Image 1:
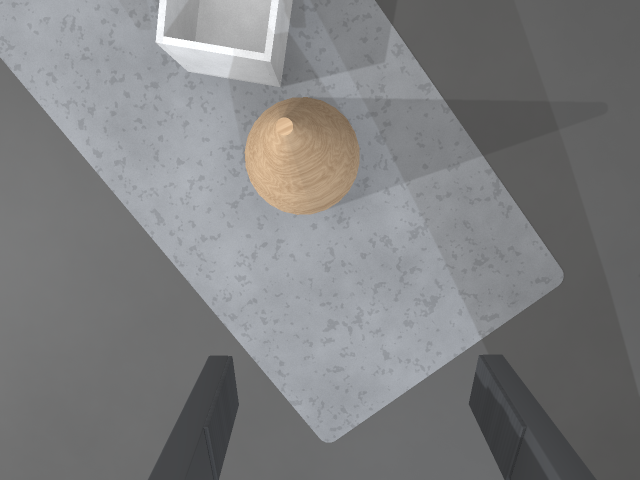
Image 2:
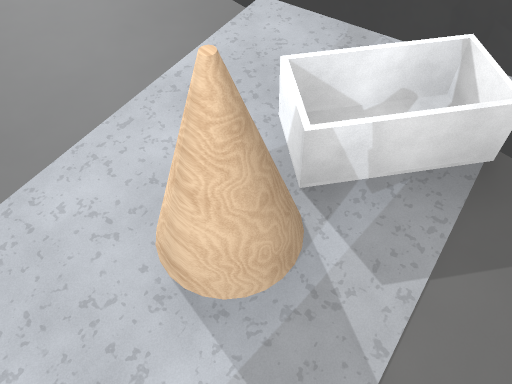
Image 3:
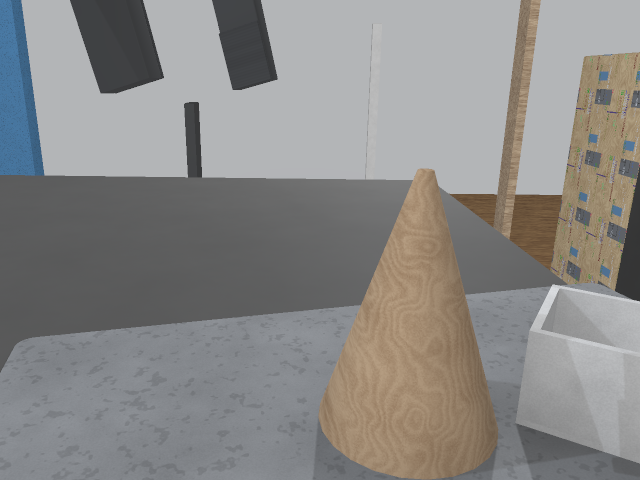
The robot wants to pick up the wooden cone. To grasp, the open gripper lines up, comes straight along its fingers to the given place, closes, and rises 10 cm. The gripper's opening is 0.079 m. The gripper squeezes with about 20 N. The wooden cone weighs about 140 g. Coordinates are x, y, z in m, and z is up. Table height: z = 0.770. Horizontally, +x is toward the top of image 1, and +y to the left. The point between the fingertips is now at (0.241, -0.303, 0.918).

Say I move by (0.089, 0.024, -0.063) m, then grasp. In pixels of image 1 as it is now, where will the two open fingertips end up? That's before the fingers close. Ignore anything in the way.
(212, 137) and (376, 135)

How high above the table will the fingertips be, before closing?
0.085 m

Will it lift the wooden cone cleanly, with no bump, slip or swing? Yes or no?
Yes

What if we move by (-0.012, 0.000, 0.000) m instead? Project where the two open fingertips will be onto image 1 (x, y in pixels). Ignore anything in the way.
(237, 413) and (471, 412)

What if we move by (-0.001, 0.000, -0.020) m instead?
(249, 356) and (452, 355)
